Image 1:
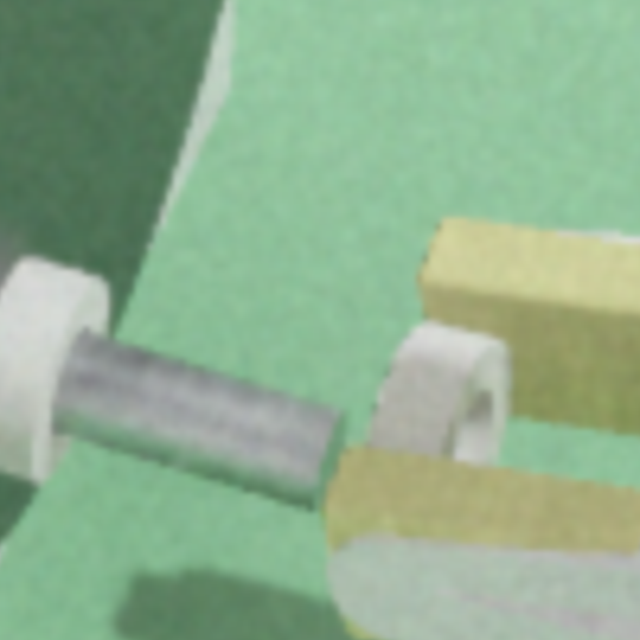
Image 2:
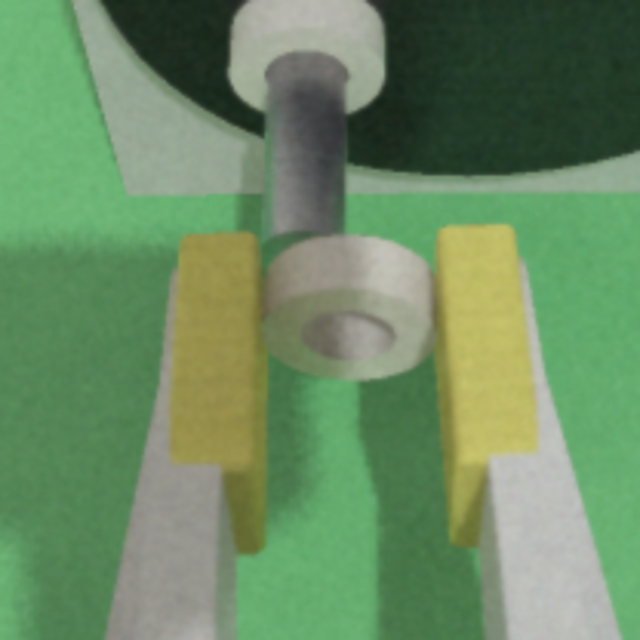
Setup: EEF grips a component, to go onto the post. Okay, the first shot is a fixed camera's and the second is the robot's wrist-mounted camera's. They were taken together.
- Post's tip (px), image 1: (331, 461)
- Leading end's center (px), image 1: (398, 424)
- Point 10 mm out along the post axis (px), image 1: (470, 504)
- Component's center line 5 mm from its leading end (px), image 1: (467, 443)
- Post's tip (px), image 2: (303, 252)
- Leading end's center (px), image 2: (350, 282)
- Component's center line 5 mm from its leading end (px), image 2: (348, 332)
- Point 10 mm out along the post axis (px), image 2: (301, 357)
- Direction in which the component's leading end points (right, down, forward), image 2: [0.02, -0.82, 0.57]
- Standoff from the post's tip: 0.34 cm
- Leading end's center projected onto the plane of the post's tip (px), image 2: (350, 248)
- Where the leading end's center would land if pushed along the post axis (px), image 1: (352, 410)
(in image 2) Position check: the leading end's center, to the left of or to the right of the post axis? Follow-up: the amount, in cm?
Right, 0.41 cm
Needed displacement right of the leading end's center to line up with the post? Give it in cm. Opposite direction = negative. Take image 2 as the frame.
-0.41
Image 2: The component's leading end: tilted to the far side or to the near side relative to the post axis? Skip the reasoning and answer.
Far side
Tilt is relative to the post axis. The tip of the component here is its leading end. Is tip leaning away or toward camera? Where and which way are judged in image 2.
away
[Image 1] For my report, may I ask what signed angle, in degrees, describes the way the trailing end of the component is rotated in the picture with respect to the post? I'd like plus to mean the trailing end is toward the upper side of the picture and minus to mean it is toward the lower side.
+1.9°
